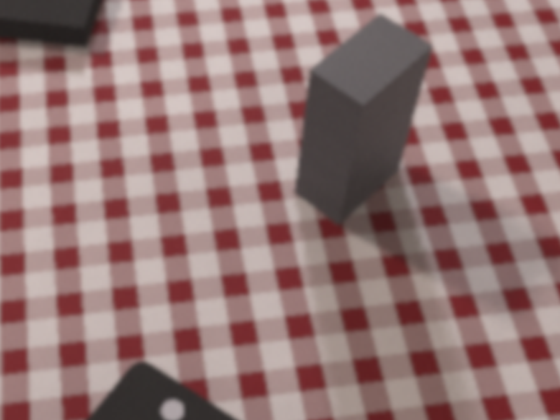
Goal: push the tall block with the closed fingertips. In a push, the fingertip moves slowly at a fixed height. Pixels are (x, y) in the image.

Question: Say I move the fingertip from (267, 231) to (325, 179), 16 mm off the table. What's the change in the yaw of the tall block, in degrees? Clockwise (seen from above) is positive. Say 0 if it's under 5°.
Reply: 0
